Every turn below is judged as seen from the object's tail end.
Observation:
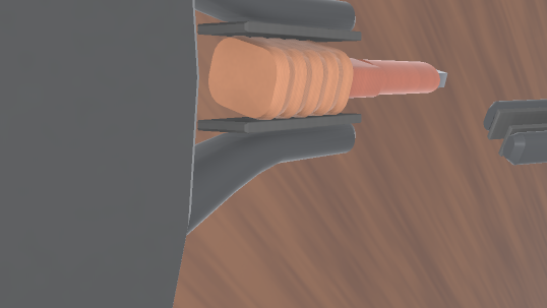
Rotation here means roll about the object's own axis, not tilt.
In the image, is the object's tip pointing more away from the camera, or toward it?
away
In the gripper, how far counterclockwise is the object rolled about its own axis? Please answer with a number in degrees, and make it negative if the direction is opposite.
-16
